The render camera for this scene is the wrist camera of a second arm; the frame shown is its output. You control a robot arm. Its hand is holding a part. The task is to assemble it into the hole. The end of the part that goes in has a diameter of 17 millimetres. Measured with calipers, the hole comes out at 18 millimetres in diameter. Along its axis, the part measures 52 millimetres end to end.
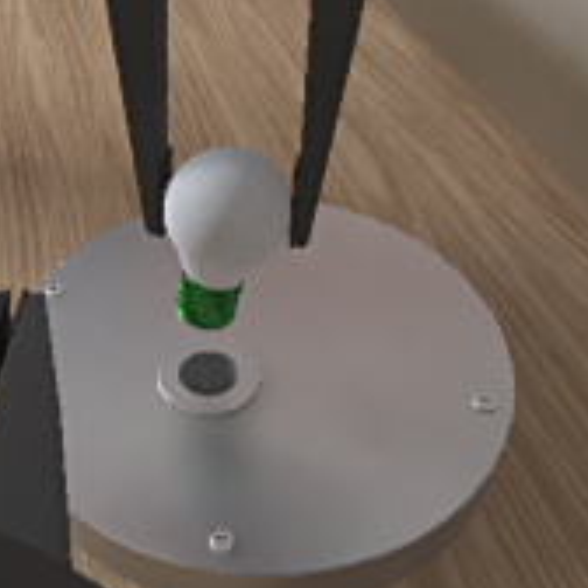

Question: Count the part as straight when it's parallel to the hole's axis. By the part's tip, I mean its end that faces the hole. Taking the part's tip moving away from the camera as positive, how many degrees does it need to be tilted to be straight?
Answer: -2°
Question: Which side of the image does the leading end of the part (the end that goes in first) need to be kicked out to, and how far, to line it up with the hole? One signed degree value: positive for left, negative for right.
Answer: -11°
